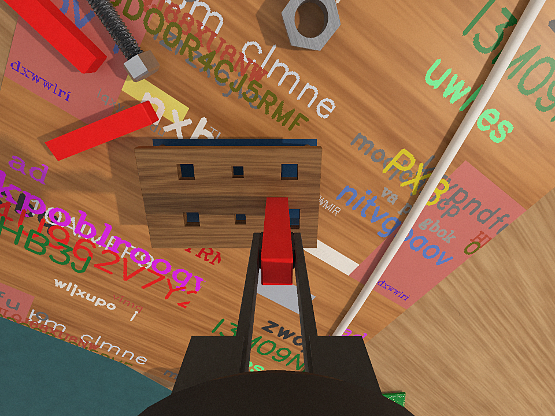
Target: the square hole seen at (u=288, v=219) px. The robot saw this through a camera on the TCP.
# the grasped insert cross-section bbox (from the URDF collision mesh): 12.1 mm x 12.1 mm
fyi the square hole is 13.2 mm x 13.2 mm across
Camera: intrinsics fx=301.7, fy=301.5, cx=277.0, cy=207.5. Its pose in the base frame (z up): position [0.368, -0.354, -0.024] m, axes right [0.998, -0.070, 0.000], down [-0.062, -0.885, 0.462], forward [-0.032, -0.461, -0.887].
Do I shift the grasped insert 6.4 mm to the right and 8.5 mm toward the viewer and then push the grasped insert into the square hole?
No. That move goes the wrong way. Shift the grasped insert 6.4 mm to the right and 8.5 mm away from the viewer. Then slide it straight in.
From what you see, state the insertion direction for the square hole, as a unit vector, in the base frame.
[-0.01, -0.09, -1.00]
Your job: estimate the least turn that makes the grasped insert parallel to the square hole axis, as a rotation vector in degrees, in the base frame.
[0, 0, 0]
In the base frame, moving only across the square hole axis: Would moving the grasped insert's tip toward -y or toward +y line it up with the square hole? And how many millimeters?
8.6 mm -y
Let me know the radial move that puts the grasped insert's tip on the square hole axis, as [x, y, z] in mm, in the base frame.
[6.2, -8.6, 0.7]
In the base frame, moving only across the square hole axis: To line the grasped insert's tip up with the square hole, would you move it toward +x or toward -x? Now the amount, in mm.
6.2 mm +x
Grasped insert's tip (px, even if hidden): (277, 206)
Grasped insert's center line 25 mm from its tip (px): (277, 225)
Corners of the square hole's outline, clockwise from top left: (277, 209), (300, 209), (299, 229), (277, 229)
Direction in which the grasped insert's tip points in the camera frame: [0.00, -0.39, 0.92]
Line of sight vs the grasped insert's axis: 23°
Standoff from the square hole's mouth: 0.2 mm
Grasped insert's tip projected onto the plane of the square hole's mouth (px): (277, 206)
